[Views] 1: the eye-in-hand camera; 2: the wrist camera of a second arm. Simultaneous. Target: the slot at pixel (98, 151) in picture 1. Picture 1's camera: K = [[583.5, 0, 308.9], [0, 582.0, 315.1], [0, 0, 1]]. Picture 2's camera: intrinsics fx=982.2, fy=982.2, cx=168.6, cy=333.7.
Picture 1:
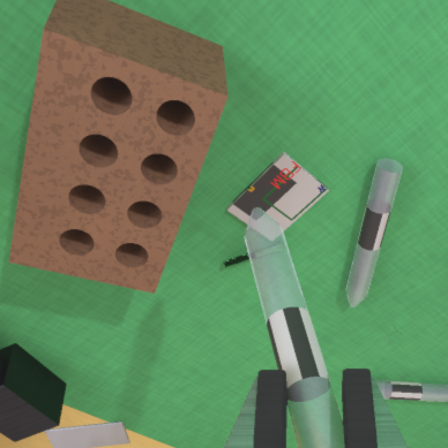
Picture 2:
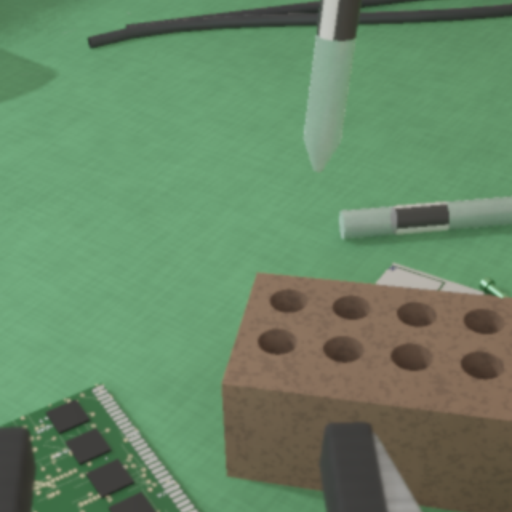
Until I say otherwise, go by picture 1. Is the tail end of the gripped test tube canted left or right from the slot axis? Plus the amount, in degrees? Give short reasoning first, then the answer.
Tip at [256, 210]
50 mm back along its center line: [302, 370]
If it were straight, that would be at [277, 354]
The difference has a component of 29.6 px right
At about 4.71 px/mm, that's 29.6 / 4.71 = 6.3 mm
Its tail end leans asin(6.3 / 50) = 7° that way, so its tip points left
So: Right, 7°
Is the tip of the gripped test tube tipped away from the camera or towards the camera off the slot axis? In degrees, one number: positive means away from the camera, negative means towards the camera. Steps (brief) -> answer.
Tip at [256, 210]
50 mm back along its center line: [302, 370]
If it were straight, that would be at [277, 354]
The difference has a component of 18.7 px away from the camera
At about 3.2 px/mm, that's 18.7 / 3.2 = 5.8 mm
Its tail end leans asin(5.8 / 50) = 7° that way, so its tip points towards the camera
So: -7
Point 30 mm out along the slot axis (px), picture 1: [86, 213]
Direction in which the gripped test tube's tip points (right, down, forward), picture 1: [-0.25, -0.78, 0.57]
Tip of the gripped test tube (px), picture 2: [317, 170]
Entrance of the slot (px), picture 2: [343, 349]
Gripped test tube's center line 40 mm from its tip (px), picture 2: [338, 21]
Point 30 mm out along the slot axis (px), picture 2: [348, 254]
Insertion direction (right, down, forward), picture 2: [0.07, 0.76, 0.65]
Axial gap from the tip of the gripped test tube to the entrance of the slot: 27.8 mm
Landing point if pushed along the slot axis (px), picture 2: [315, 253]
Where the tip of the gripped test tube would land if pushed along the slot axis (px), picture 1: [248, 155]
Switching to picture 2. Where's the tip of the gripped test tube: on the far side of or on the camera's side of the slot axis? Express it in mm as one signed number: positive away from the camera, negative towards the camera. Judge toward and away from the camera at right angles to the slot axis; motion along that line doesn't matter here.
41.3
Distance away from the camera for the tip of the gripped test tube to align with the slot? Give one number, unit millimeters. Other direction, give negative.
-41.3
